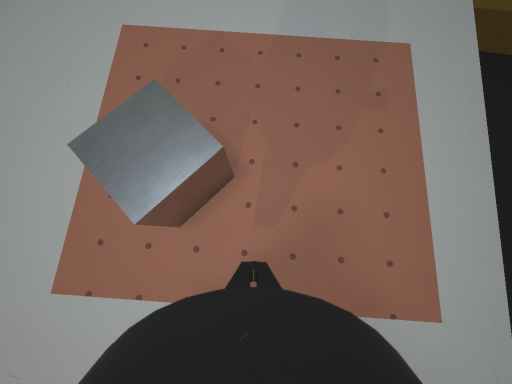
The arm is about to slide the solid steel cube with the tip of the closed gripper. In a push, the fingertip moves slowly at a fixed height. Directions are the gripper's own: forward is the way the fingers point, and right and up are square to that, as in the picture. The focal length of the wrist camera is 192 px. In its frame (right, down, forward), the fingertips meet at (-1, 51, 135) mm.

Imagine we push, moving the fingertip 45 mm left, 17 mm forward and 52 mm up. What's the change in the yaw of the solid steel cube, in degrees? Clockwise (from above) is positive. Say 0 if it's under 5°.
0

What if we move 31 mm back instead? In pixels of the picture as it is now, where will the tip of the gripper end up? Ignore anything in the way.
(253, 292)

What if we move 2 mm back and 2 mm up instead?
(254, 263)
